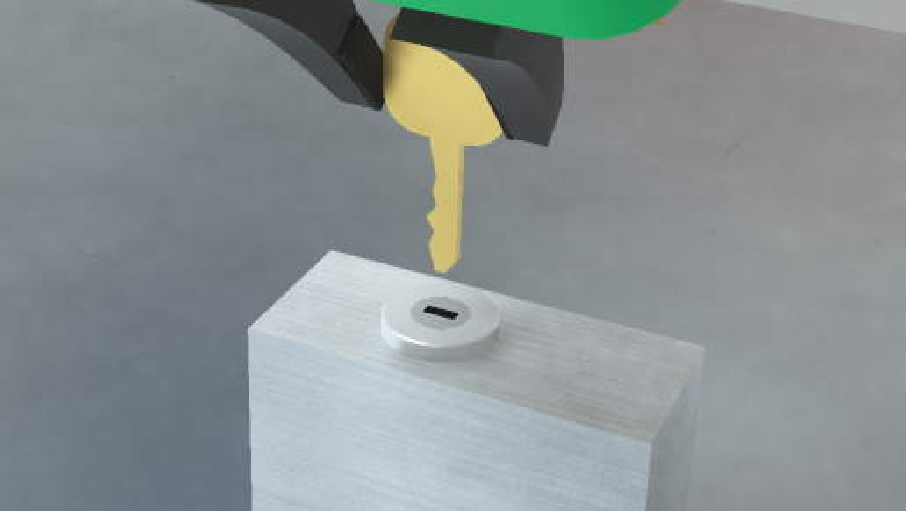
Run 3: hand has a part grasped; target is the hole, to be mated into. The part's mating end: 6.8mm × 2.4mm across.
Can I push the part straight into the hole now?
Yes. It's lined up and straight, so guide it straight in.
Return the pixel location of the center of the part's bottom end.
[442, 269]
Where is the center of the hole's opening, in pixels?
[440, 312]
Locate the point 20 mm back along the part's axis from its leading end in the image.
[445, 184]
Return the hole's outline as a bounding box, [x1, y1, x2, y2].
[422, 305, 459, 320]
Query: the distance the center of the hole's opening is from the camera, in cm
33.9 cm
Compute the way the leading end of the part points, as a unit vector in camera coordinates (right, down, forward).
[-0.03, 0.91, 0.41]
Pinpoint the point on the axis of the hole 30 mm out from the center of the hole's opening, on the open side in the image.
[444, 187]
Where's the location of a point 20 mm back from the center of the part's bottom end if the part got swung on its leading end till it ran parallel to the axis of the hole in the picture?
[445, 185]
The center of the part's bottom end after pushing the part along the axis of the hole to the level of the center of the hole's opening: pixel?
[440, 312]
